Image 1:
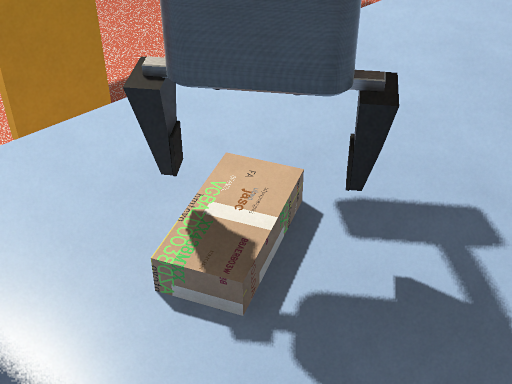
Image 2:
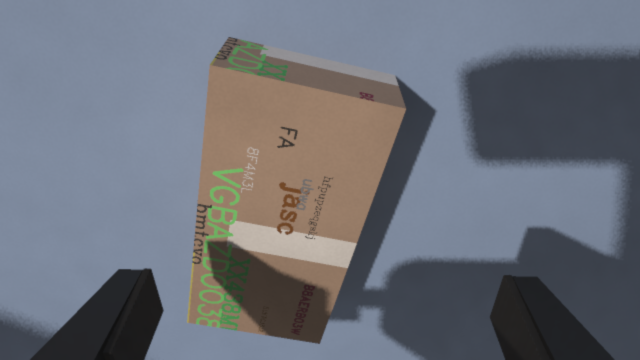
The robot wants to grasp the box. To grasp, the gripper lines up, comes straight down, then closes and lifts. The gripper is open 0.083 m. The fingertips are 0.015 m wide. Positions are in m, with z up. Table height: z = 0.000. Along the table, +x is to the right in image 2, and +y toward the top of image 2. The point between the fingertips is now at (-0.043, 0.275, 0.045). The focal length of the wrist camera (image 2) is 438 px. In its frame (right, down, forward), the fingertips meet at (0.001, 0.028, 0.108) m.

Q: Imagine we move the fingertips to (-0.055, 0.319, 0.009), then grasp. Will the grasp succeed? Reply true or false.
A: true

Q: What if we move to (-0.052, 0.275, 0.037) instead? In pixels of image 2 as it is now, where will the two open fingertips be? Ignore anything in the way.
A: (135, 264) and (450, 269)

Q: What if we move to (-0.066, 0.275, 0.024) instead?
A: (101, 230) and (388, 235)

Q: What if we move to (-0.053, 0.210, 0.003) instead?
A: (201, 321) and (403, 325)

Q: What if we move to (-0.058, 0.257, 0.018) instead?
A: (152, 263) and (409, 267)

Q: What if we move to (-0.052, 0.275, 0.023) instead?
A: (152, 229) and (438, 233)
